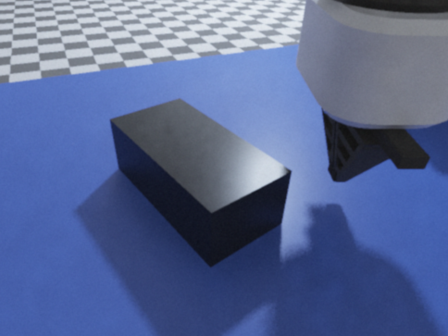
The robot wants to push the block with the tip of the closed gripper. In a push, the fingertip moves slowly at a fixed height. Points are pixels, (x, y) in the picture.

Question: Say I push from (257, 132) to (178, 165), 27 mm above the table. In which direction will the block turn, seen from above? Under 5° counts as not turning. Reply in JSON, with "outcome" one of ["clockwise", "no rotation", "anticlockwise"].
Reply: {"outcome": "clockwise"}
